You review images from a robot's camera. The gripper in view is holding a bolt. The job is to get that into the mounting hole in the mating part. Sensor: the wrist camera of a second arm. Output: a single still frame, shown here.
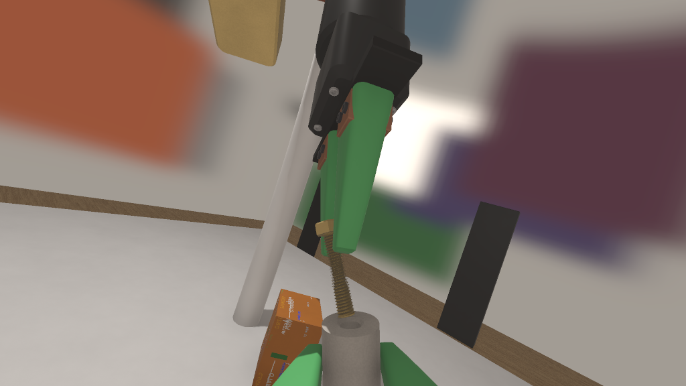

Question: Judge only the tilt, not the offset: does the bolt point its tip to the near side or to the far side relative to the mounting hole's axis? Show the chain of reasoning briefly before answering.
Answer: If it were straight, the bolt would be seen about 67° from end-on
It's seen about 81° from end-on
Its back end leans 81 - 67 = 14° to the far side, so its tip points to the near side
Answer: Near side

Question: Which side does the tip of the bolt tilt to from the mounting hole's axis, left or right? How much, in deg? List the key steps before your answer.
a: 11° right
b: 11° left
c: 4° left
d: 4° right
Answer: Tip at [346, 315]
30 mm back along its center line: [333, 247]
If it were straight, that would be at [345, 247]
The difference has a component of 12.3 px left
At about 2.18 px/mm, that's 12.3 / 2.18 = 5.6 mm
Its back end leans asin(5.6 / 30) = 11° that way, so its tip points right
Answer: a

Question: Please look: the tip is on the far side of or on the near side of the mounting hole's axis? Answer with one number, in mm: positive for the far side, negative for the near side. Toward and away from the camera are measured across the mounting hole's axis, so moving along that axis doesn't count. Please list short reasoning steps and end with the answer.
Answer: Tip at [346, 315], mounting hole at [350, 322]
Gap along the axis ≈ 1.2 mm
Pushed straight in, it lands at [346, 318]
Its miss has a component of 4.3 px to the far side
Scale that way ≈ 1.03 px/mm
Offset = 4.3 / 1.03 = 4.2 mm
Answer: 4.2

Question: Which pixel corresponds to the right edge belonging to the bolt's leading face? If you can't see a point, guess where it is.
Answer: [355, 313]

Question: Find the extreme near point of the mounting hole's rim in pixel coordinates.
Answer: [350, 327]

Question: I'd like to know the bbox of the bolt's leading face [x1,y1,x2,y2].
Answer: [338, 313, 354, 318]

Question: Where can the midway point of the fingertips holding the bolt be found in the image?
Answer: [336, 254]

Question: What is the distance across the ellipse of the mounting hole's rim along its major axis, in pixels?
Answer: 21 px

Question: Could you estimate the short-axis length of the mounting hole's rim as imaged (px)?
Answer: 9 px

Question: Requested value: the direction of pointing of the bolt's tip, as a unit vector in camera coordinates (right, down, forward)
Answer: [0.20, 0.94, -0.26]

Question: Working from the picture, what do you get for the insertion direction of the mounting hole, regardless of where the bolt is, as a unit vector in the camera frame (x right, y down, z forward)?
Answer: [0.02, 1.00, -0.03]

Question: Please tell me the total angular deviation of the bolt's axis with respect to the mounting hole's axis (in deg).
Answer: 17°
